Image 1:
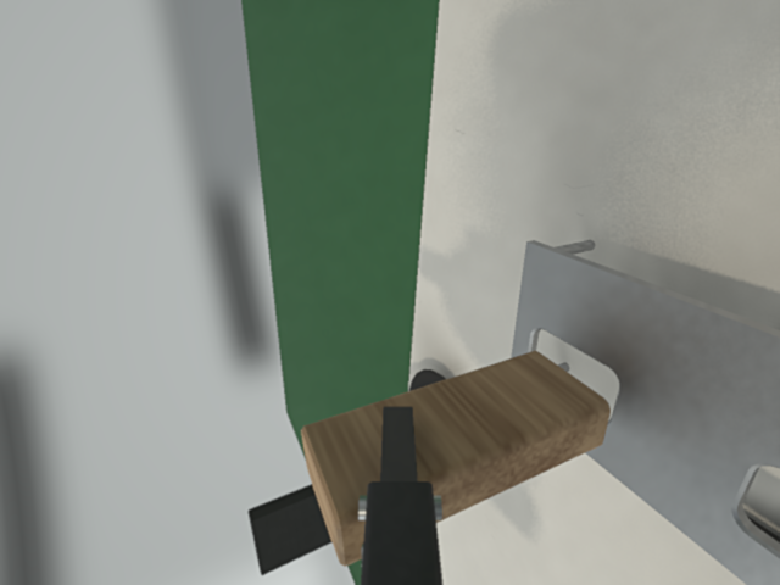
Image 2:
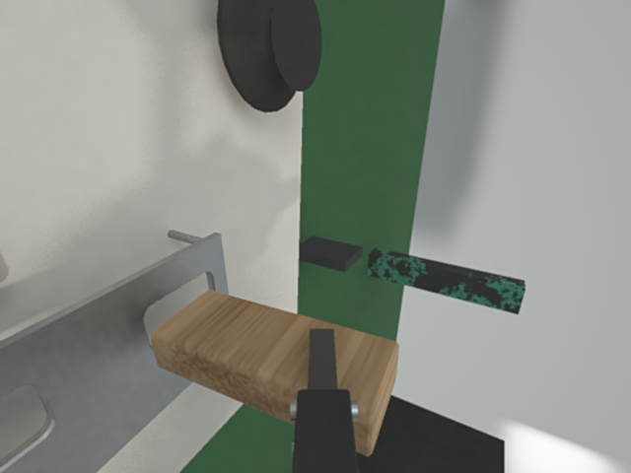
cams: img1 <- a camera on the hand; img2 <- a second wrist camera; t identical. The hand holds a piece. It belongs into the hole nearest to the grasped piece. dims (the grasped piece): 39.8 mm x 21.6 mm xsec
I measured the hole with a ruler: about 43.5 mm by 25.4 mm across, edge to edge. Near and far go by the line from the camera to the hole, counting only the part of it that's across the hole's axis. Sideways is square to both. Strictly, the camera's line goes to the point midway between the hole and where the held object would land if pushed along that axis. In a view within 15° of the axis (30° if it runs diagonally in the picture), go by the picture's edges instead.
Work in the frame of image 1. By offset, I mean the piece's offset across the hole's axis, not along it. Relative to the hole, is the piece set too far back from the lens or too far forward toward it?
Too far forward toward the lens, 6.1 mm.
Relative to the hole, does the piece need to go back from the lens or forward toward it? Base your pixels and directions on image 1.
Back from the lens, 6.1 mm.
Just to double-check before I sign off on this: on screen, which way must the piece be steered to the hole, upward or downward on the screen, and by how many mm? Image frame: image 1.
Upward, 7.0 mm
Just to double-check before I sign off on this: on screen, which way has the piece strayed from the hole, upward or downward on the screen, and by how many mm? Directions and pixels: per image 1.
Downward, 7.0 mm
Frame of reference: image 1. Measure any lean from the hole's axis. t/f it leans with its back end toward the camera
false
